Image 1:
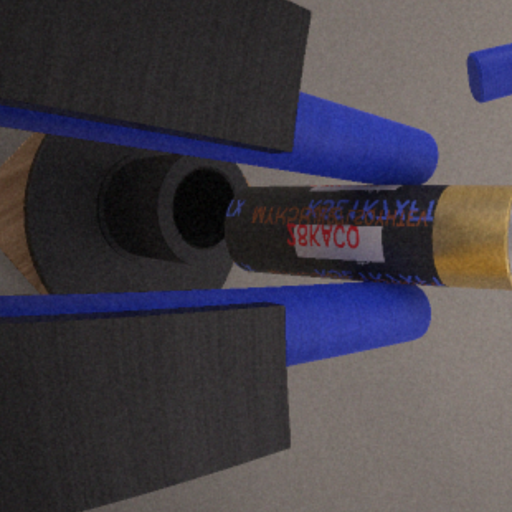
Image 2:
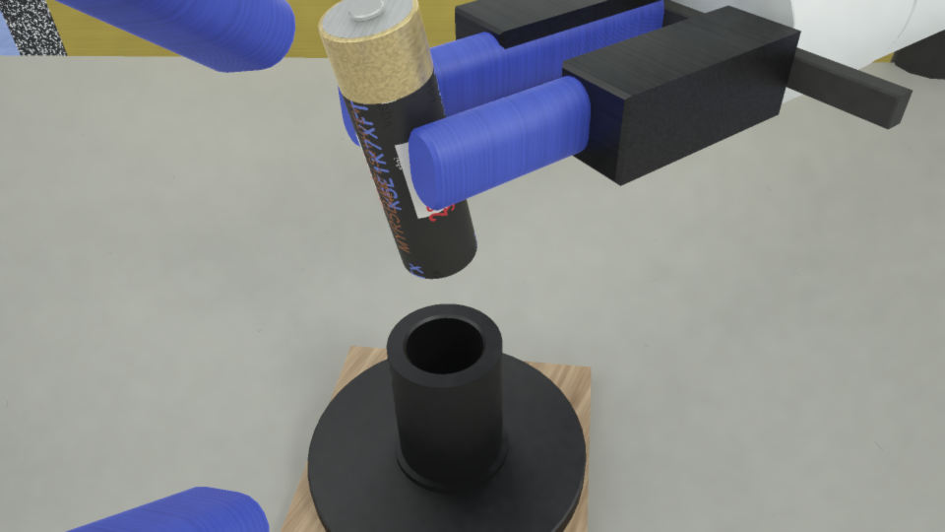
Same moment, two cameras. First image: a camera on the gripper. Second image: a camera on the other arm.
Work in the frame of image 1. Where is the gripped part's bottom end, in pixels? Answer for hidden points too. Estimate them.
(252, 229)
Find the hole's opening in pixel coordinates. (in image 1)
(206, 208)
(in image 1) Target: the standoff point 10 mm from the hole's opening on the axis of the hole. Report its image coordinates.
(224, 208)
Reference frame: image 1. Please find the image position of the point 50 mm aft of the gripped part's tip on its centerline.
(429, 235)
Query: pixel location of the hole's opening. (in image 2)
(444, 343)
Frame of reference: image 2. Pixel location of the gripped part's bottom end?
(439, 251)
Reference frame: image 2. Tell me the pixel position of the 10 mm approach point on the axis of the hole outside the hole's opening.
(442, 318)
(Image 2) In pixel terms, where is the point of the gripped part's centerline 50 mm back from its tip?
(392, 96)
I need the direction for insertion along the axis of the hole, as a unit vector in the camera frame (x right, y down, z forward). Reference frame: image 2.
[0.03, 0.77, 0.64]
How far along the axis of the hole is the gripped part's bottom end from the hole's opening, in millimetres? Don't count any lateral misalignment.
29.2 mm
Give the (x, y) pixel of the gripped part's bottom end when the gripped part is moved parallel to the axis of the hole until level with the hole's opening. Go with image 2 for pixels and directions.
(445, 327)
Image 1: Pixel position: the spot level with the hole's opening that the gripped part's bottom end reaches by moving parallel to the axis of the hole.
(196, 225)
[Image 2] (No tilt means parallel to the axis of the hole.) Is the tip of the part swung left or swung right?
It's swung right.
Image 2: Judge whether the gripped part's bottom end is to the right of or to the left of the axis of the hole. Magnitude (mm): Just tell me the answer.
Right, 0.5 mm
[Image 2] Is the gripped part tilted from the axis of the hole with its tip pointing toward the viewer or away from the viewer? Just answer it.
Away
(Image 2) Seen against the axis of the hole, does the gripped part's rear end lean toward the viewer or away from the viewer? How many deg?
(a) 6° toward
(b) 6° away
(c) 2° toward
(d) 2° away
a
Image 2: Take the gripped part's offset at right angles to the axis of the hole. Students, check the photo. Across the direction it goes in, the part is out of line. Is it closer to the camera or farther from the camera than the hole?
Farther
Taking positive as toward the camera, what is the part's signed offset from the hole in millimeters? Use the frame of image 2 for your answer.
-6.2 mm
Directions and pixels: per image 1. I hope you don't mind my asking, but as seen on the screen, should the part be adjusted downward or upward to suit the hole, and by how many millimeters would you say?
Upward, 5.1 mm
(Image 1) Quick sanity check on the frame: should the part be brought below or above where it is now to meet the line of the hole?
Above
